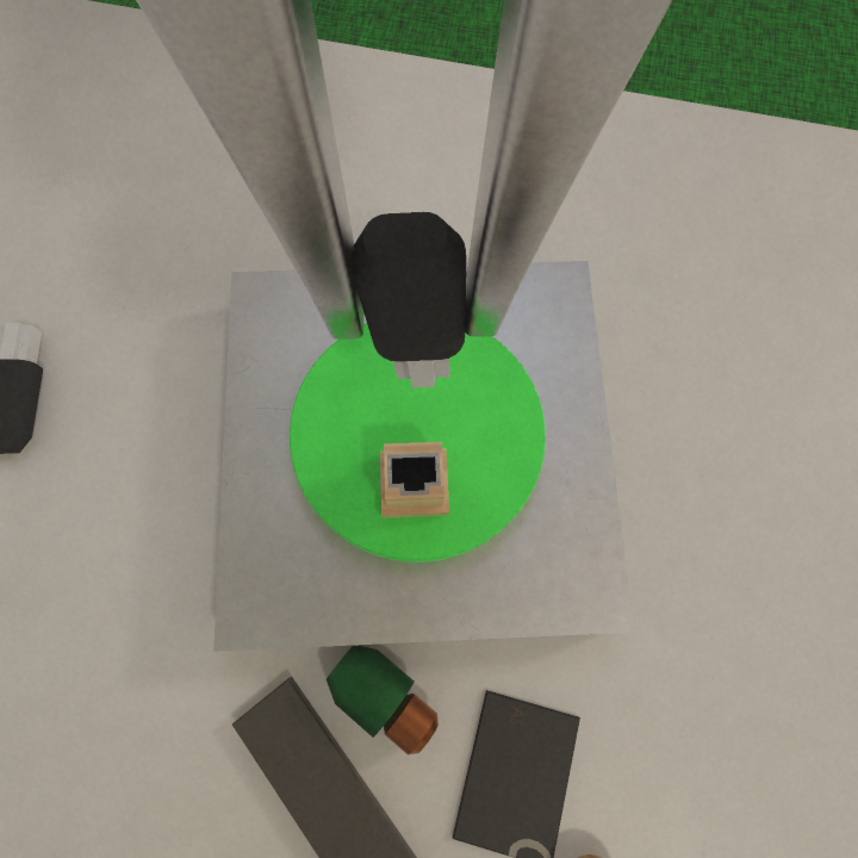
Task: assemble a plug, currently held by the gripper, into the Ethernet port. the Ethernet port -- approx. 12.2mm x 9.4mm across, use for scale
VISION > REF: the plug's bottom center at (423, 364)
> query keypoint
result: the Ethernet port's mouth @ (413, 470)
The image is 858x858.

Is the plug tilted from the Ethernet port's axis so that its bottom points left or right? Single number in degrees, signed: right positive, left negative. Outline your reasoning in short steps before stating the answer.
Bottom at (423, 364)
30 mm back along its center line: (413, 297)
If it were straight, that would be at (424, 301)
The difference has a component of 10.4 px left
At about 5.64 px/mm, that's 10.4 / 5.64 = 1.8 mm
Its upper end leans asin(1.8 / 30) = 3° that way, so its bottom points right
Final answer: 3

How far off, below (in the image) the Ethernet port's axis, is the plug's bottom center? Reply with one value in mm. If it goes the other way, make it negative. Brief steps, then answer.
Bottom at (423, 364), Ethernet port at (413, 470)
Gap along the axis ≈ 40.1 mm
Pushed straight in, it lands at (422, 416)
Its miss has a component of 53.2 px up in the image
Scale that way ≈ 3.44 px/mm
Offset = 53.2 / 3.44 = 15.5 mm
Final answer: -15.5

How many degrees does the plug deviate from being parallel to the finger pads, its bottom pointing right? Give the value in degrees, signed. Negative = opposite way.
3

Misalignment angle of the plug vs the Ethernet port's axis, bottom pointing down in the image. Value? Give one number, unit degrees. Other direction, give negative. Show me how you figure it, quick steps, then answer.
Bottom at (423, 364)
30 mm back along its center line: (413, 297)
If it were straight, that would be at (424, 301)
The difference has a component of 5.0 px up in the image
At about 5.11 px/mm, that's 5.0 / 5.11 = 1.0 mm
Its upper end leans asin(1.0 / 30) = 2° that way, so its bottom points down in the image
Final answer: 2
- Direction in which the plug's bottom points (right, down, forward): [0.05, 0.30, 0.95]
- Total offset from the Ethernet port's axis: 15.6 mm
